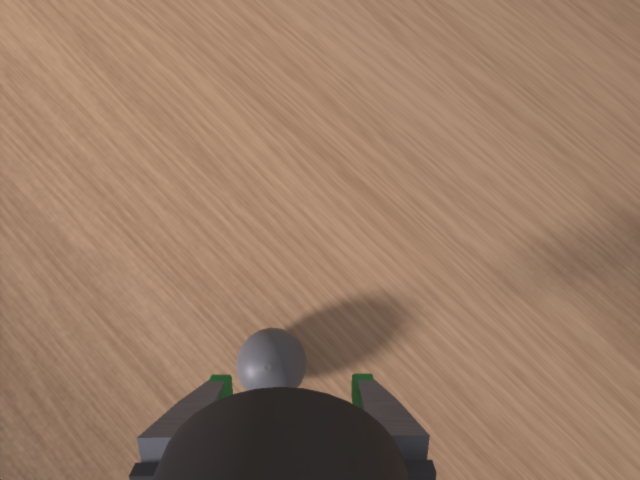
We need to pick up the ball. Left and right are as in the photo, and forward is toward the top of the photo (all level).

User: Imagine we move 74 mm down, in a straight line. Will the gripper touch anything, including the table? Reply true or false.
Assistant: true

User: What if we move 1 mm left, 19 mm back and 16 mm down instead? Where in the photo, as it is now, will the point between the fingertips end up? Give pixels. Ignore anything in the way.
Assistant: [290, 421]

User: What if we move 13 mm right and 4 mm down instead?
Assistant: [320, 383]

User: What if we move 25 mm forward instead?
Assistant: [293, 328]

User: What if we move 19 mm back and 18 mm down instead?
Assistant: [293, 421]
